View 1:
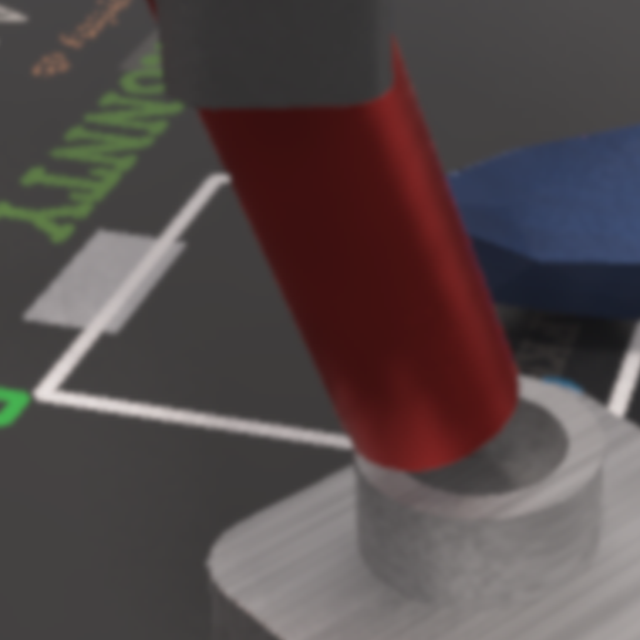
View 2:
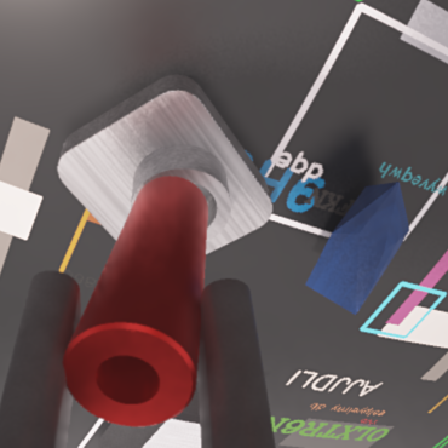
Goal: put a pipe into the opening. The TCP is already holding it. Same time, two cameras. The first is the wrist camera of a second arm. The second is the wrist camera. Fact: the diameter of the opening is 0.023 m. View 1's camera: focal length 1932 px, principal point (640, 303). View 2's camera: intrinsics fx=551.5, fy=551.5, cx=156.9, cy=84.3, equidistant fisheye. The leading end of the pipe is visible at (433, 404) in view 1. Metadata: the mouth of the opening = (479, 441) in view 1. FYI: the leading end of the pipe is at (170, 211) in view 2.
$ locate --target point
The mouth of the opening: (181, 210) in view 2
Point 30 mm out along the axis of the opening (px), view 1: (481, 240)
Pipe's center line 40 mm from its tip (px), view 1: (328, 152)
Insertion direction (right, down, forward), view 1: [-0.05, 0.85, 0.53]
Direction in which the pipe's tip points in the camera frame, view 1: [0.22, 0.73, 0.64]
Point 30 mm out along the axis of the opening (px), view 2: (184, 275)
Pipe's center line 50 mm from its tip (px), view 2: (151, 290)
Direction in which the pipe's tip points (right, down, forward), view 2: [0.11, -0.12, 0.99]
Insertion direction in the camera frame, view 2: [0.01, -0.42, 0.91]
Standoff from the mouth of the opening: 9 mm
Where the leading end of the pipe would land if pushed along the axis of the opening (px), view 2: (170, 194)
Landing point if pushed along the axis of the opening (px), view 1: (433, 461)
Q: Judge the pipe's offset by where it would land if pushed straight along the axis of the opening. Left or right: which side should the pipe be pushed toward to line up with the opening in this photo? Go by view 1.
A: right
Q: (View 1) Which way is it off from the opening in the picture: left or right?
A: Left
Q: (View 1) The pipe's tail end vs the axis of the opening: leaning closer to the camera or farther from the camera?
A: Closer
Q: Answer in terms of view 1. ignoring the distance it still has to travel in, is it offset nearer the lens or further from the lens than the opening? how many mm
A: nearer the lens, 4 mm
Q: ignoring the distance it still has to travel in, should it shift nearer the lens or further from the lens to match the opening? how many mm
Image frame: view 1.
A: further from the lens, 4 mm
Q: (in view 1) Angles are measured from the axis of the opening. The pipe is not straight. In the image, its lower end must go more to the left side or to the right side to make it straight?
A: left
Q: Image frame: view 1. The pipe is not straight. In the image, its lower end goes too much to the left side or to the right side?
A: right
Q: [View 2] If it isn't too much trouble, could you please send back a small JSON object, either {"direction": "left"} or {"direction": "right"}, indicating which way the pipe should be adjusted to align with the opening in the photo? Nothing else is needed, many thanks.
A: {"direction": "right"}
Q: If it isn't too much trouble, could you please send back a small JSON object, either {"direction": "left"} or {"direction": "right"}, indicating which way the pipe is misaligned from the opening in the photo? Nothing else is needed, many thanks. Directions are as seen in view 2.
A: {"direction": "left"}
